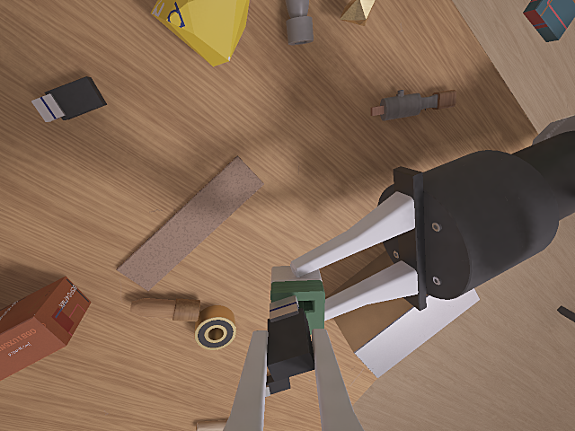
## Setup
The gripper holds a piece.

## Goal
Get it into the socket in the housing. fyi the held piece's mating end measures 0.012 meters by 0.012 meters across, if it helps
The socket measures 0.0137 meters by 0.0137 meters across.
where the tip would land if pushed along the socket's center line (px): [286, 308]
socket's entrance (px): [298, 314]
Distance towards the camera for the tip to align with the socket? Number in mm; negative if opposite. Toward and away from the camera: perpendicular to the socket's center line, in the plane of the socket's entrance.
-4.0
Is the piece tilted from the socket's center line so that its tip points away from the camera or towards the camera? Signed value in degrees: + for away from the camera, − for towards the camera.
0
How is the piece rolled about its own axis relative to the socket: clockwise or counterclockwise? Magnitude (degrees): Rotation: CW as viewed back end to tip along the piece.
counterclockwise, 18 degrees
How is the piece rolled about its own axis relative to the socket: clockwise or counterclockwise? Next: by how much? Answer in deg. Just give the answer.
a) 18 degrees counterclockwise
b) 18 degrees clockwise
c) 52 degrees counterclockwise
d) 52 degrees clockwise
a
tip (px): [286, 308]
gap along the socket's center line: 0.5 mm
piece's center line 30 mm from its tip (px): [291, 363]
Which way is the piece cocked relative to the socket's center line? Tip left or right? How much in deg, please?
left, 1 degree
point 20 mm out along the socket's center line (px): [301, 348]
